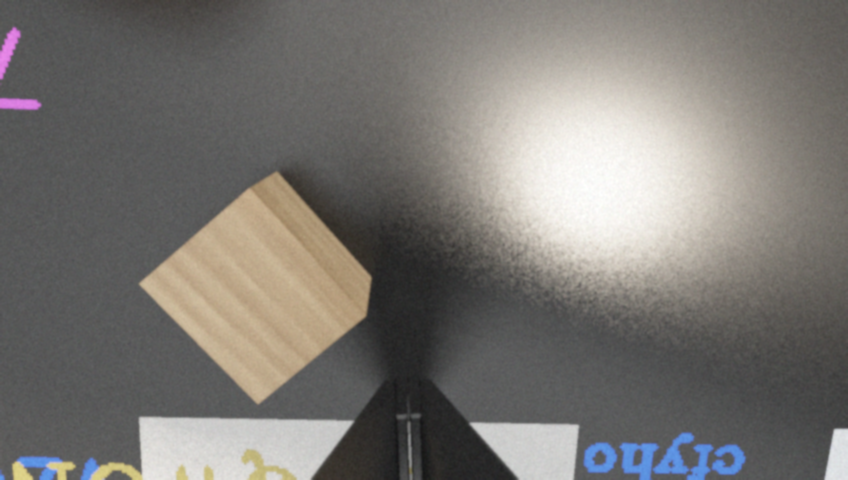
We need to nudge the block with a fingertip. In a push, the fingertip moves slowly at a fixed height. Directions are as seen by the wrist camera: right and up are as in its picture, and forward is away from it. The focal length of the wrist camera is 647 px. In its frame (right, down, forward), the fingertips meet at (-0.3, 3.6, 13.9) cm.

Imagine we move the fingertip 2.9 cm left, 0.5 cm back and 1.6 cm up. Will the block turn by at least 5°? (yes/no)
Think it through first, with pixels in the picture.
The push goes from (408, 406) to (269, 335).
In the picture, it goes mostly left.
The center of mass is at (268, 280). Projected to the push's height, it's at (272, 274).
The push's line passes below the center of mass.
Pushing left, below the center of mass, turns it clockwise.
Answer: yes

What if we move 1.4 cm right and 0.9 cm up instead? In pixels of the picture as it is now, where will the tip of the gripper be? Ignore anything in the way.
(473, 363)

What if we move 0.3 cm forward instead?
(408, 403)

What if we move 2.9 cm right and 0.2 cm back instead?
(546, 409)
